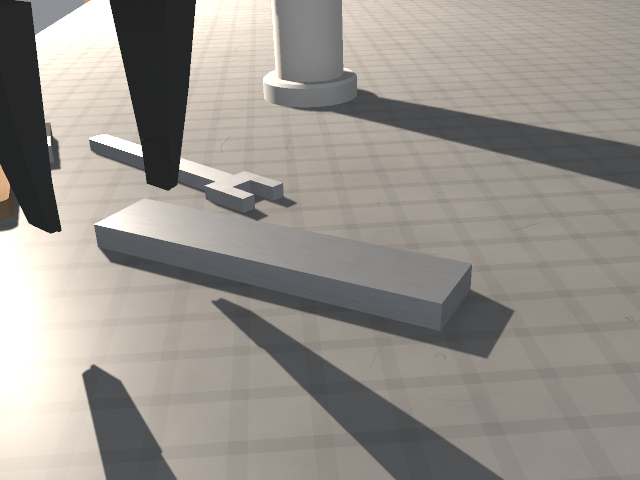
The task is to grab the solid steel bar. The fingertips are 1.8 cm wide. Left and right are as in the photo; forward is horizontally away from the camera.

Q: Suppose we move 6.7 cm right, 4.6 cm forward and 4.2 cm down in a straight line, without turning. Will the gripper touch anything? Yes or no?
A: Yes
